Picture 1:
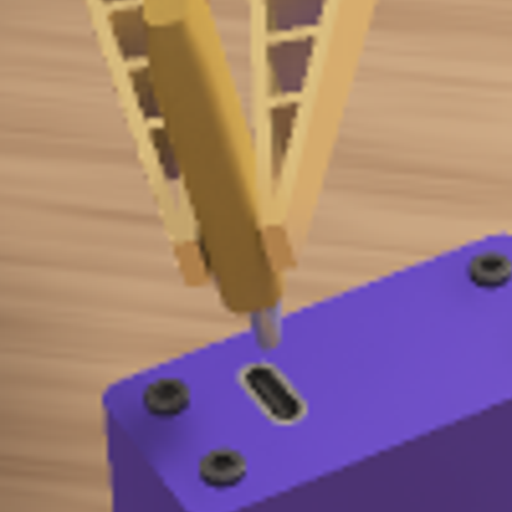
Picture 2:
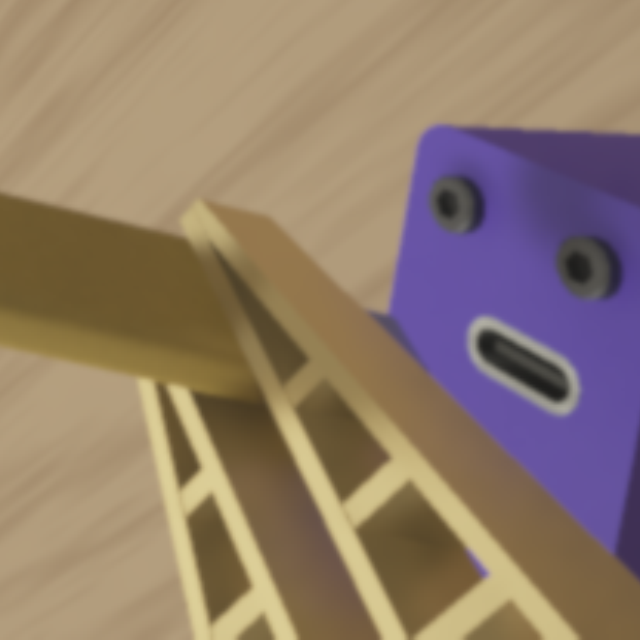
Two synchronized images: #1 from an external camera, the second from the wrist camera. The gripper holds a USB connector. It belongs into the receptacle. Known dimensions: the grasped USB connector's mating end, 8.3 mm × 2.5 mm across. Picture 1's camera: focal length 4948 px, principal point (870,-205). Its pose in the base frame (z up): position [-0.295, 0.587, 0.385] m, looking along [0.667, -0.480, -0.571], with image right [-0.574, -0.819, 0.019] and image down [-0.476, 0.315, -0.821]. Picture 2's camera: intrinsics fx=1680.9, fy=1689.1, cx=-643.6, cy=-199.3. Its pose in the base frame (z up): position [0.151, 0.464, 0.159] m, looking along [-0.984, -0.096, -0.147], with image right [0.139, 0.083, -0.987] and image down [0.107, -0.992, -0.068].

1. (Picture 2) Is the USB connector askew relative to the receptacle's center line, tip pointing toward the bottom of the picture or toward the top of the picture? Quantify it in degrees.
10° down

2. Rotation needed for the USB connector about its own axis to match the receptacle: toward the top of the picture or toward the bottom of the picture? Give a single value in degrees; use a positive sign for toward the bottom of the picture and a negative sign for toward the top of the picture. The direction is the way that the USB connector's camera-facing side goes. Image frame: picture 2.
-27

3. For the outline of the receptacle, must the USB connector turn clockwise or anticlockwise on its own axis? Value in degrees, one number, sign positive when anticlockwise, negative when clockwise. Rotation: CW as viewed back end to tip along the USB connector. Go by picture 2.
27

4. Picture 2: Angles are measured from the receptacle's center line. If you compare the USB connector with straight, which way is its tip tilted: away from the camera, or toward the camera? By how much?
Away from the camera, 5 degrees

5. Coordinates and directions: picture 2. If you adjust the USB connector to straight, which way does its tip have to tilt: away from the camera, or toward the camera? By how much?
Toward the camera, 5 degrees
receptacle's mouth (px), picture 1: (272,393)
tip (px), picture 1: (269,321)
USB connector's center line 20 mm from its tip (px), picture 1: (224,181)
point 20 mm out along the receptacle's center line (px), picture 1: (262,240)
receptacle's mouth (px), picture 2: (521,364)
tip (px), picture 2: (409,363)
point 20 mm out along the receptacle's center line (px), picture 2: (282,359)
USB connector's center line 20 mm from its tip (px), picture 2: (177,308)
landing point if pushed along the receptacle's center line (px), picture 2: (521,365)
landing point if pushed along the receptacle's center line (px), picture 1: (274,393)
